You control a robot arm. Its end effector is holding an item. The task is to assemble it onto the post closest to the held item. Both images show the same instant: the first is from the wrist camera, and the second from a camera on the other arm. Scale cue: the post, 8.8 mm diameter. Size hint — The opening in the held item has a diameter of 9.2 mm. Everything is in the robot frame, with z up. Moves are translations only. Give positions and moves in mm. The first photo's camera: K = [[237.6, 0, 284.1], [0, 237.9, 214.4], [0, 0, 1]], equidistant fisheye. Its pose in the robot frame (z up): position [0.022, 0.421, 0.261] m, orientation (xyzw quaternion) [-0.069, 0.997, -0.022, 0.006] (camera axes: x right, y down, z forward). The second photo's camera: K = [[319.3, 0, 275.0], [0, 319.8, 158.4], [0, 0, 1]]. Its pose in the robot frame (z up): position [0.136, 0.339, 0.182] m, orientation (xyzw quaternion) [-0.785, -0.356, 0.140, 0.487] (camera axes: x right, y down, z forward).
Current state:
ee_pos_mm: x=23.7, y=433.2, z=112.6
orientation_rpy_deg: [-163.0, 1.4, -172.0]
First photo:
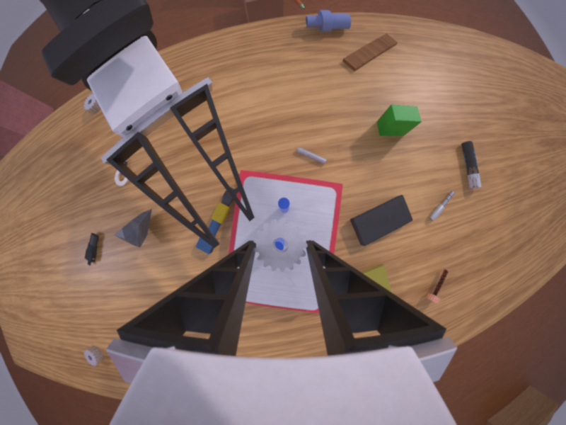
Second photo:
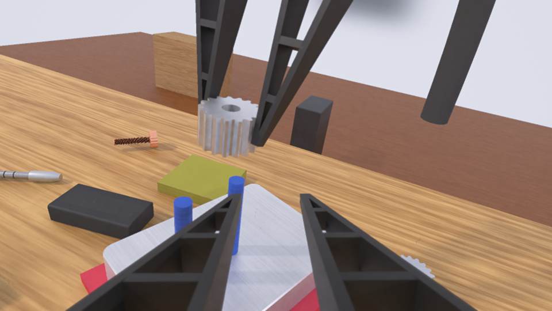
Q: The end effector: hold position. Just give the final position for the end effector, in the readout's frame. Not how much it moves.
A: x=23.7, y=433.2, z=112.6

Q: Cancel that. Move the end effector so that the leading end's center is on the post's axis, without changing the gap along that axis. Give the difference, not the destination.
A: x=2.9, y=5.2, z=0.0
